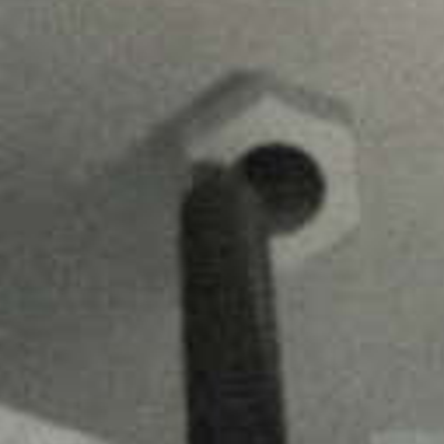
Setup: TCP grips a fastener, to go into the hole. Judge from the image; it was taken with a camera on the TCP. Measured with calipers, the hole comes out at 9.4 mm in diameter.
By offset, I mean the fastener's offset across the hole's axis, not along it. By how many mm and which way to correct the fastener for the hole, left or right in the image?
4.8 mm right

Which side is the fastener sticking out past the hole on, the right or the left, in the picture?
left

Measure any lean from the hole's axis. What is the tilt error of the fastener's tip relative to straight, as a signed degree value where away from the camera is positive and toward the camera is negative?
-13°

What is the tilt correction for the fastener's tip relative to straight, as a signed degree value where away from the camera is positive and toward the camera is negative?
+13°
